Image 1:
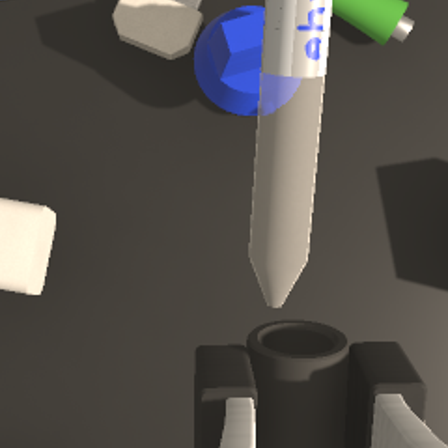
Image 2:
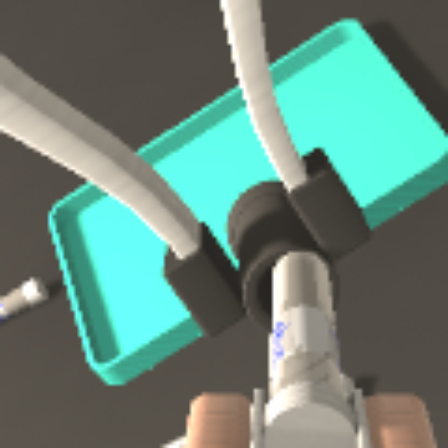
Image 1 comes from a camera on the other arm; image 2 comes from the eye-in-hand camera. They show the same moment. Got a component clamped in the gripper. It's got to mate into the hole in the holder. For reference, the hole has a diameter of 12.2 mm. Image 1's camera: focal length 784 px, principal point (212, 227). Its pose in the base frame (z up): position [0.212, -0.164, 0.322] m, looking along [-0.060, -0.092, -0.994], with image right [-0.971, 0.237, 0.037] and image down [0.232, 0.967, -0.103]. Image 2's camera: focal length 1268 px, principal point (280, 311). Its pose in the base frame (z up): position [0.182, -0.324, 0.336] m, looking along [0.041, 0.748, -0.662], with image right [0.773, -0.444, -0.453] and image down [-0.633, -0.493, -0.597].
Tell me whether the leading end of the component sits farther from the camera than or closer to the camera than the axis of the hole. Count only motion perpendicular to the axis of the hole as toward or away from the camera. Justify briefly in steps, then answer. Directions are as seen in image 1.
Image 1: tip at (274, 304), hole at (298, 338)
Image 2: tip at (300, 263), hole at (291, 293)
Let g be the gap along the axis, d the offset away from image 1's camera, and s the offset to the right in image 1
s ≈ -4.0 mm
In image 1 it looks 5.0 mm out along the axis: 0.92 g + 0.39 d + 0.01 s = 5.0
In image 2 it looks -4.6 mm out along the axis: 0.37 g + 0.91 d + 0.17 s = -4.6
Solving: g = 8.8 mm, d = -7.9 mm
Final answer: closer

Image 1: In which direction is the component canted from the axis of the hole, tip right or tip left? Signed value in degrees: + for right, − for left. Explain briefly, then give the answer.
Tip at (274, 304)
30 mm back along its center line: (289, 117)
If it were straight, that would be at (279, 114)
The difference has a component of 10.0 px right
At about 6.85 px/mm, that's 10.0 / 6.85 = 1.5 mm
Its back end leans asin(1.5 / 30) = 3° that way, so its tip points left
Final answer: -3

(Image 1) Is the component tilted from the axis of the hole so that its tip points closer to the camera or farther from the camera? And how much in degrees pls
5 deg farther
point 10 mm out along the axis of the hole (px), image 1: (300, 282)
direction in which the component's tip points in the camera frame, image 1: [-0.05, 0.94, 0.34]
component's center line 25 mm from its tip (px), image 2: (302, 310)
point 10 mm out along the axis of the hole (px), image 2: (296, 314)
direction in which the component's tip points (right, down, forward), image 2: [0.00, -0.32, 0.95]
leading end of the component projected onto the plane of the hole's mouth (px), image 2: (295, 246)
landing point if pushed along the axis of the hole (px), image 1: (273, 356)

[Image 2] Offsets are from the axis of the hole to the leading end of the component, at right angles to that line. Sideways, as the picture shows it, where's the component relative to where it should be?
Too far right

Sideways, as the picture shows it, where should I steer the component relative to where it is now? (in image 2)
Further left

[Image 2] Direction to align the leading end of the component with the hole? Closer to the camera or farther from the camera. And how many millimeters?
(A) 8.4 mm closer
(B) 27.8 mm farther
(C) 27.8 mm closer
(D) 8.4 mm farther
D

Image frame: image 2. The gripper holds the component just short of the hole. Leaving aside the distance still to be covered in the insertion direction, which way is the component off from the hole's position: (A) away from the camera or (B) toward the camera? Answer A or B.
B

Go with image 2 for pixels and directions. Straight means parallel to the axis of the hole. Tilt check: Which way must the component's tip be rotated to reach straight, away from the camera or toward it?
The tip must be rotated 4° toward the camera.

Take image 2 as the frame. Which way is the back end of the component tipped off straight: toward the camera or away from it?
The back end is tipped toward the camera.
